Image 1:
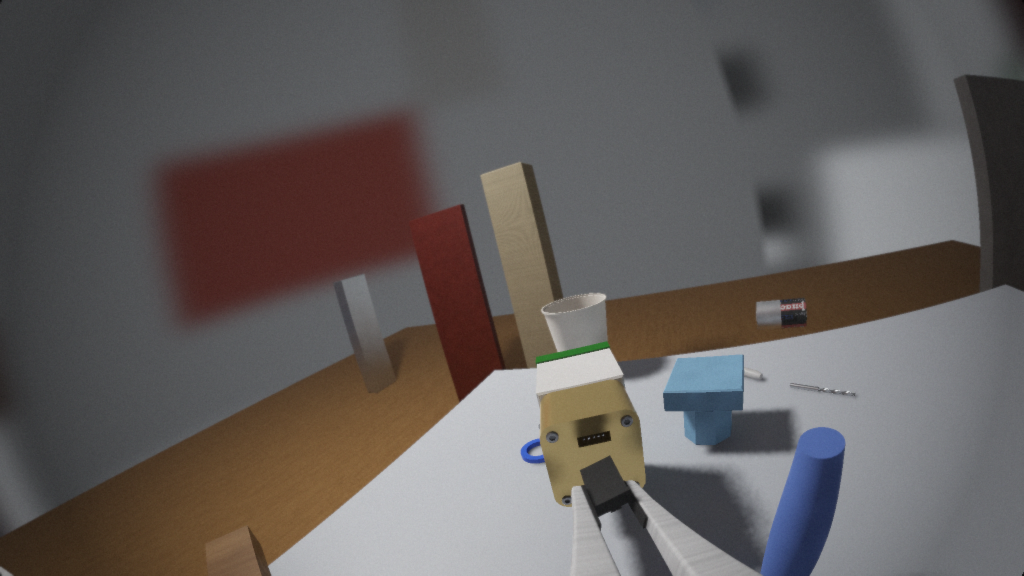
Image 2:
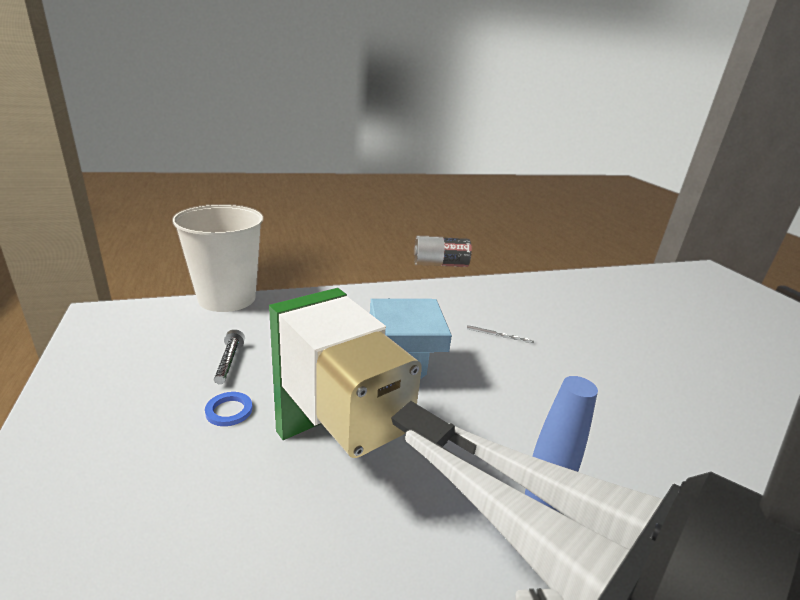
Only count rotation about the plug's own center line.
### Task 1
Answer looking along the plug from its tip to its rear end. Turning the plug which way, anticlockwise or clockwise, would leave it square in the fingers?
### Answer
Anticlockwise
